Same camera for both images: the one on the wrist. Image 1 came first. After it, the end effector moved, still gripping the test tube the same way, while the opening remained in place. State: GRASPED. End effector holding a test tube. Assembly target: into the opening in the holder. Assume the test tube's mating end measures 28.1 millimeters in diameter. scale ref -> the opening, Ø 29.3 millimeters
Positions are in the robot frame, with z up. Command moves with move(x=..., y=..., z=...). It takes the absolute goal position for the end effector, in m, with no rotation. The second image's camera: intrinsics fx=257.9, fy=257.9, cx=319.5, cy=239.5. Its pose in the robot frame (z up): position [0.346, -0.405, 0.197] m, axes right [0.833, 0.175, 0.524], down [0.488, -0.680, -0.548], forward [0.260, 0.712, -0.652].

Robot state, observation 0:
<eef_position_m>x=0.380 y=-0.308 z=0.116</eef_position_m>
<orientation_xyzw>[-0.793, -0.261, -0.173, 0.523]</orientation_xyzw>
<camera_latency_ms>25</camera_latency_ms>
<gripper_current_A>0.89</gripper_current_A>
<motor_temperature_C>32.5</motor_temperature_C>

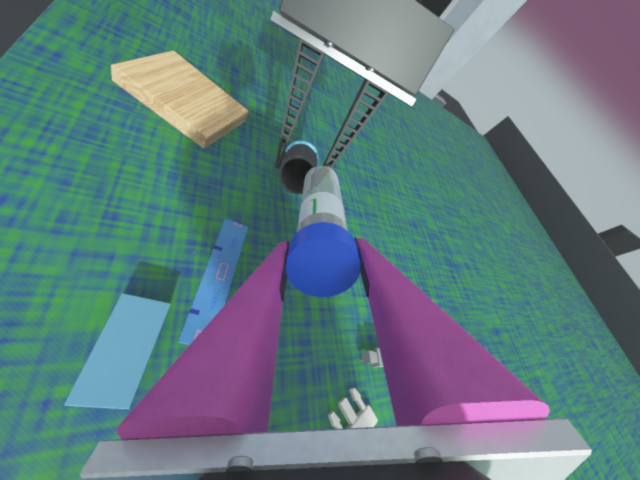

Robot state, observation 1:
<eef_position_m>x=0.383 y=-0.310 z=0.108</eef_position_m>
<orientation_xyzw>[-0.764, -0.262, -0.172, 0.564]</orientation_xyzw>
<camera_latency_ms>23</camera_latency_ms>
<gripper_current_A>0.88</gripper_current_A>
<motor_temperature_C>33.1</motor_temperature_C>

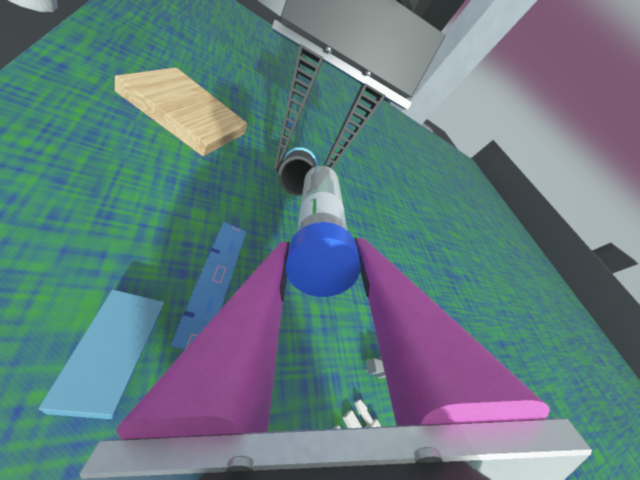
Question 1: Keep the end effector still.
move(x=0.383, y=-0.310, z=0.108)
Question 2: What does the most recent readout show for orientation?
[-0.764, -0.262, -0.172, 0.564]
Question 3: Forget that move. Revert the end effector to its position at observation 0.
move(x=0.380, y=-0.308, z=0.116)
